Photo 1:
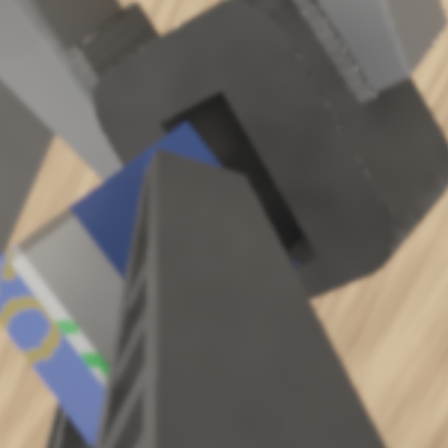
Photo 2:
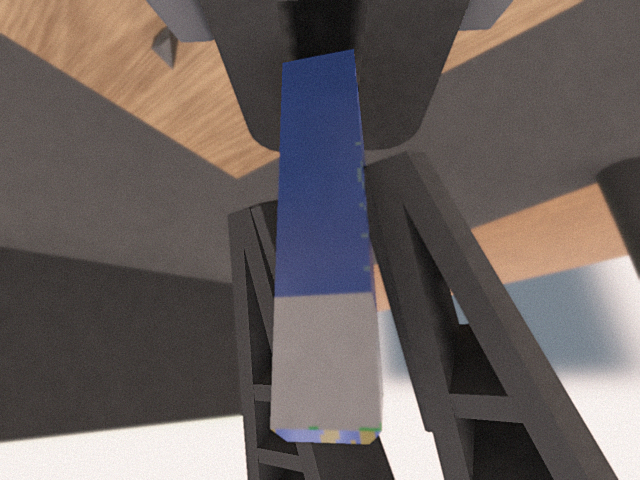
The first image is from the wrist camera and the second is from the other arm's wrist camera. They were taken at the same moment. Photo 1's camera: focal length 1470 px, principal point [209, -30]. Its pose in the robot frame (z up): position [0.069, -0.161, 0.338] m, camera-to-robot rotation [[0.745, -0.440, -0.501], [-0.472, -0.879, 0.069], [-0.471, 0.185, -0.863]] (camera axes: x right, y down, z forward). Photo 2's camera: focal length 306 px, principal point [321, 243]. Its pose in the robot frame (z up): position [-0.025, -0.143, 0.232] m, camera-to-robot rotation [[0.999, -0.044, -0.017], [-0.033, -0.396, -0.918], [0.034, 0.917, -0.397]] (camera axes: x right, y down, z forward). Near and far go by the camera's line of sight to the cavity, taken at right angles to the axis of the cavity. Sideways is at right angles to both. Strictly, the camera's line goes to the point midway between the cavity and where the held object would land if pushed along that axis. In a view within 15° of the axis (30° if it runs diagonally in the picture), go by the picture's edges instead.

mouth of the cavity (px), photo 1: [238, 189]
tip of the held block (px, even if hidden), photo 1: [223, 206]
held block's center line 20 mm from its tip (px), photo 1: [134, 282]
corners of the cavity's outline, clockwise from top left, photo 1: [160, 123], [221, 90], [318, 258], [254, 286]
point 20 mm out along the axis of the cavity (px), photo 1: [153, 262]
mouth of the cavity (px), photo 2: [324, 85]
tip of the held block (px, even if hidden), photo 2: [332, 117]
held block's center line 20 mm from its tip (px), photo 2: [338, 261]
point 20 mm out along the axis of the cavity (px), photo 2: [327, 215]
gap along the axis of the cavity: 5.6 mm
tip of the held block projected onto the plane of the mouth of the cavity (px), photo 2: [331, 85]
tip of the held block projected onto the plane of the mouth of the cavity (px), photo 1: [244, 187]
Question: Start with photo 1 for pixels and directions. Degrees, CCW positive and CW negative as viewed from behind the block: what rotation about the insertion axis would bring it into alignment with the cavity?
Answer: -9°
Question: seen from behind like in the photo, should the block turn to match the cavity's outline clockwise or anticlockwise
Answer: clockwise
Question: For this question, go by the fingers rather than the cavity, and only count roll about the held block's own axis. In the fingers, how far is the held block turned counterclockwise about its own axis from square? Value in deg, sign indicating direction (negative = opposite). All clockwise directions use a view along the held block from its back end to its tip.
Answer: -22
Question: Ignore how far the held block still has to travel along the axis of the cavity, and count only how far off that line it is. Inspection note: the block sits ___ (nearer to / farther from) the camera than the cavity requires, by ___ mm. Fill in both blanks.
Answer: Nearer to, 0.9 mm
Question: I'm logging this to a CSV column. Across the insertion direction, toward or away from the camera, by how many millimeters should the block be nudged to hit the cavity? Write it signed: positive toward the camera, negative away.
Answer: -0.9
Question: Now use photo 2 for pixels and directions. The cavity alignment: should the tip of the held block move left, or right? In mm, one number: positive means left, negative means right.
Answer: 1.0
